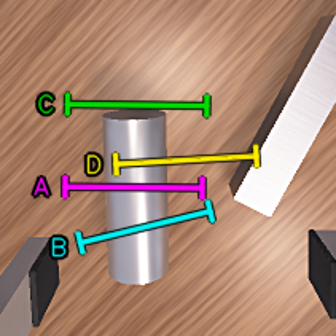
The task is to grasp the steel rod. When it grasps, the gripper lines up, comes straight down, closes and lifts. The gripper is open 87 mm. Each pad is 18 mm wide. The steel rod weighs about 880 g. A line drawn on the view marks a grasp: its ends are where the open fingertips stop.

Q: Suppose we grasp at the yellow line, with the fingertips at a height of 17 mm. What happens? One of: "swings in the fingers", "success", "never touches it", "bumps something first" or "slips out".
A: bumps something first
